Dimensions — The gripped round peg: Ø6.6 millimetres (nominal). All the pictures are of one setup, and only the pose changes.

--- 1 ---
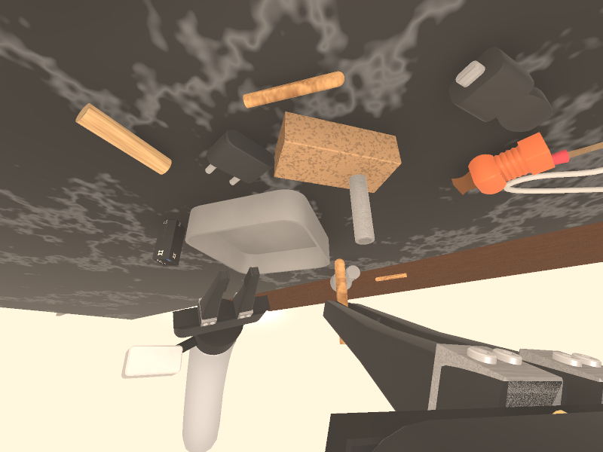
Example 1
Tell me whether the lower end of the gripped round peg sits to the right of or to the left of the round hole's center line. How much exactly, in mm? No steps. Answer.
Left, 16.4 mm
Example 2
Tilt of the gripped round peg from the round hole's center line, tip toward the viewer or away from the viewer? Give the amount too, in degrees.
0°
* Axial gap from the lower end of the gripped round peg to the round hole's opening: 1.3 mm

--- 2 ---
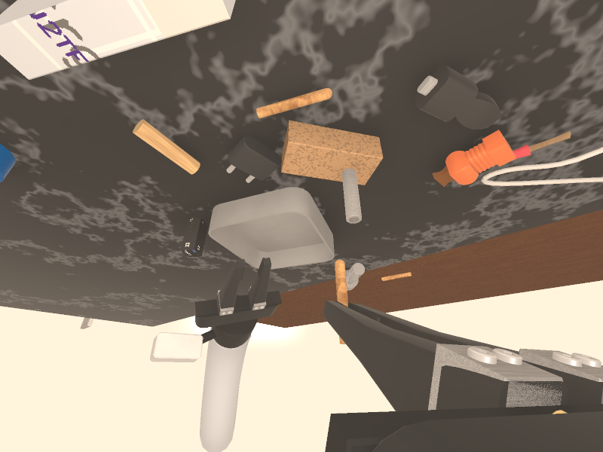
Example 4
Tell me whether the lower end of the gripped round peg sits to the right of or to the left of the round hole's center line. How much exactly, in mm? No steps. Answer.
Left, 12.1 mm
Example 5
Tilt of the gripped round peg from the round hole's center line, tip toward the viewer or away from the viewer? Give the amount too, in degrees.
0°
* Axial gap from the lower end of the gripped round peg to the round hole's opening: 28.9 mm

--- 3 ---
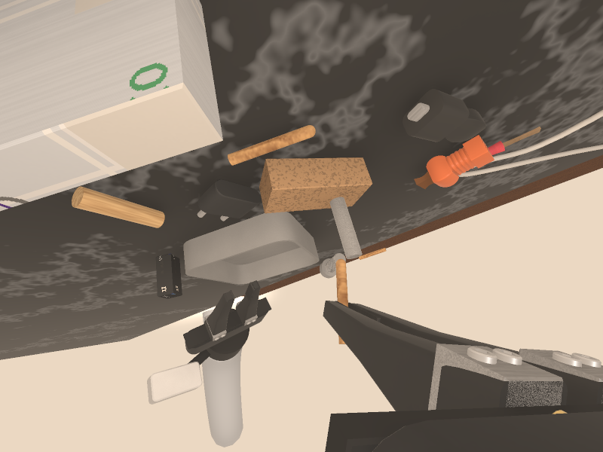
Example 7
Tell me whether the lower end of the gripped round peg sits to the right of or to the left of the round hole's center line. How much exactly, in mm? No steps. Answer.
Left, 9.1 mm
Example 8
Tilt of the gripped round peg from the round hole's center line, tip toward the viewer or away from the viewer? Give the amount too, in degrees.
Away, 9°
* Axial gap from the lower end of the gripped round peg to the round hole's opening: 0.3 mm

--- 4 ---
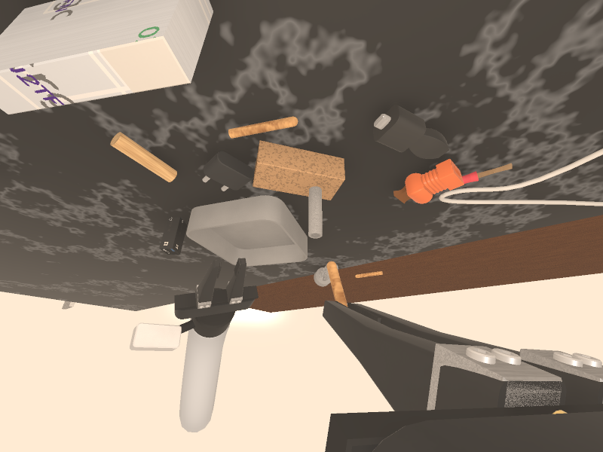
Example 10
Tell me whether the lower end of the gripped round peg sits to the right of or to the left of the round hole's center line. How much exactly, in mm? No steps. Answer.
Right, 10.6 mm
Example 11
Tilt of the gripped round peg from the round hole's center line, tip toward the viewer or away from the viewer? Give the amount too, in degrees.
Away, 7°
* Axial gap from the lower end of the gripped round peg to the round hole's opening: 27.7 mm

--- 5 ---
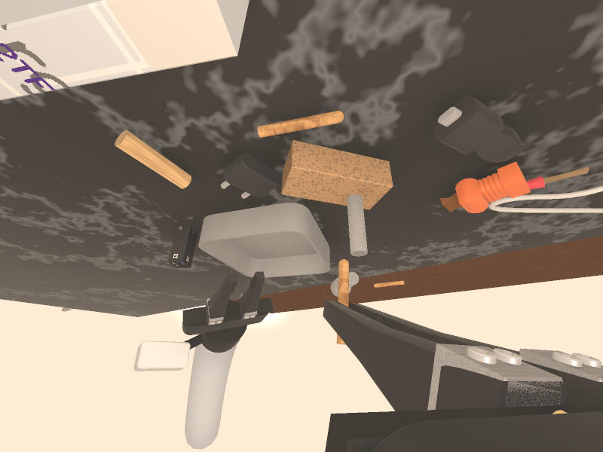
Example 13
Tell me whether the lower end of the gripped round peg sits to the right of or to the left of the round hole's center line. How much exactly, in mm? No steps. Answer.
Left, 9.9 mm
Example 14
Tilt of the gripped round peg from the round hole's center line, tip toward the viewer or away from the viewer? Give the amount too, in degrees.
Away, 1°
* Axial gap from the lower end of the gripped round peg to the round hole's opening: 3.4 mm

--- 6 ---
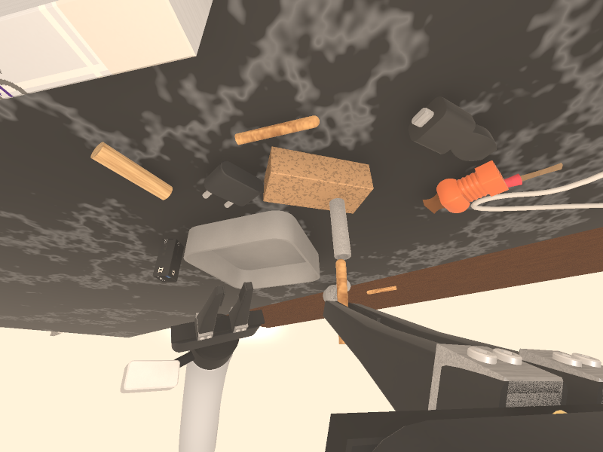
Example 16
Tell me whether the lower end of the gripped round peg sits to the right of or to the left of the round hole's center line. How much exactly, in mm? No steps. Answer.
Left, 1.6 mm
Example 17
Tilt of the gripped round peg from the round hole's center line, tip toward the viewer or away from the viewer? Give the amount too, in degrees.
Toward, 2°
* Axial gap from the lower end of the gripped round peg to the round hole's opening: 0.2 mm
